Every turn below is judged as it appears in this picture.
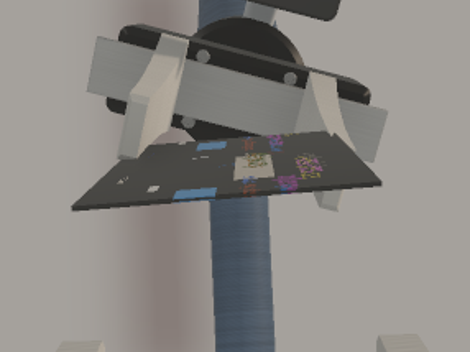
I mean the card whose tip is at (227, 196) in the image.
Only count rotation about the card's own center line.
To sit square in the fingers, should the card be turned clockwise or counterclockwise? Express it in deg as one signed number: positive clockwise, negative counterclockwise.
+18.6
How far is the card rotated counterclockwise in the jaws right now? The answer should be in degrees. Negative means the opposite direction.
+18.6
